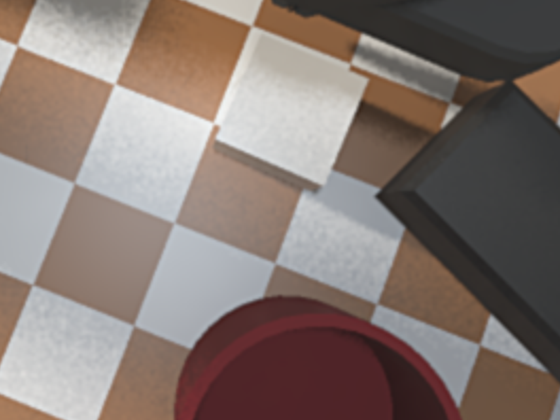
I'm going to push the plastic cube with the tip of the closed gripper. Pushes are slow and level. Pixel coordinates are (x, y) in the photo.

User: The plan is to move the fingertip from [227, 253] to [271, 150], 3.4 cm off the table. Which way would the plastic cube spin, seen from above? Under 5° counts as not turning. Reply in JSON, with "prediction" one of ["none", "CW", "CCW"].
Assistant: {"prediction": "none"}
